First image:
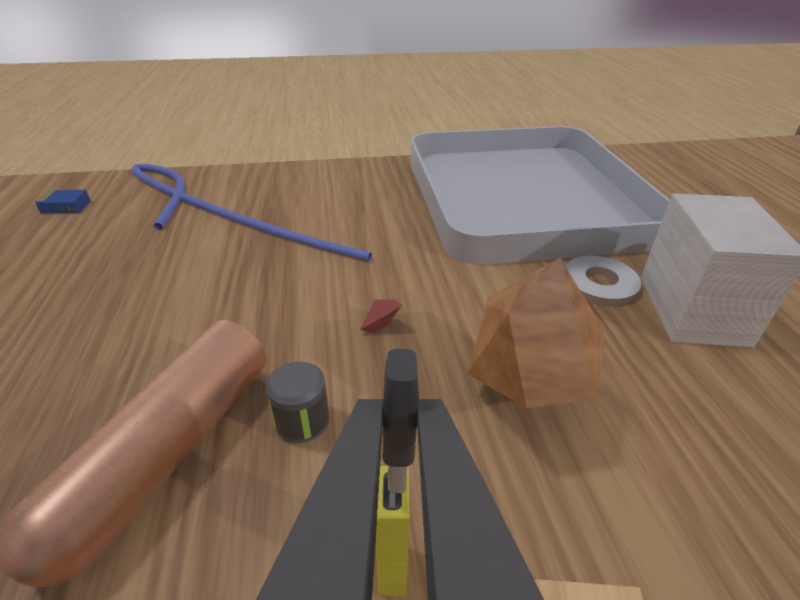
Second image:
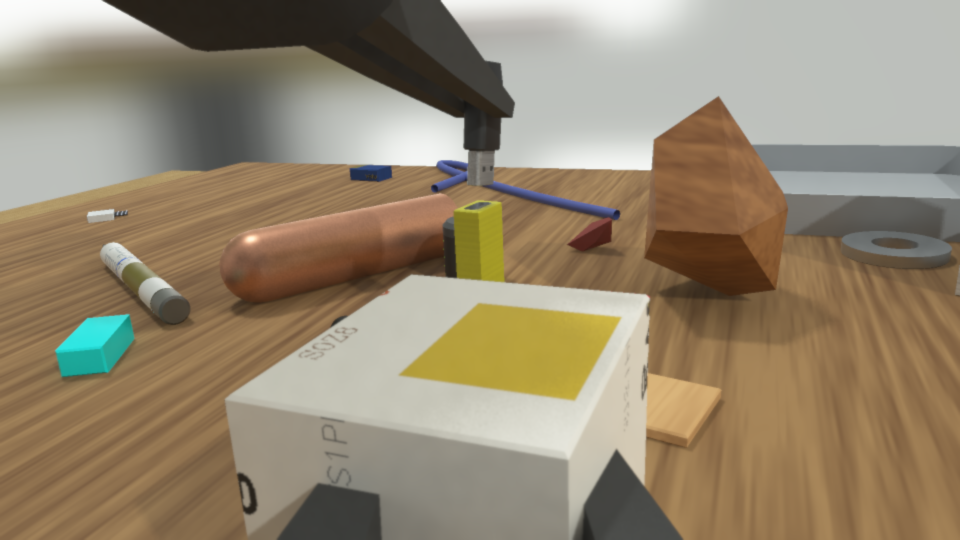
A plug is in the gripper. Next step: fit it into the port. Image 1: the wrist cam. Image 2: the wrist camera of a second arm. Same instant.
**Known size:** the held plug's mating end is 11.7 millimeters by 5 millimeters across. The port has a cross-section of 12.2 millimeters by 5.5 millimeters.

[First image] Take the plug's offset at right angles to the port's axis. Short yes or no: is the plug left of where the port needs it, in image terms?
No

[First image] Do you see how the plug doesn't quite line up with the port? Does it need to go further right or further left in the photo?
It needs to go further left.

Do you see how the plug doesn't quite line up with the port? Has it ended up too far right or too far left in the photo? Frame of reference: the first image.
It's ended up too far right.

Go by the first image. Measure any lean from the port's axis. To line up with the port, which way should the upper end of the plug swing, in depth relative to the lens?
Toward the lens

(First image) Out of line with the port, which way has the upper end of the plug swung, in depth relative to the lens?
Away from the lens
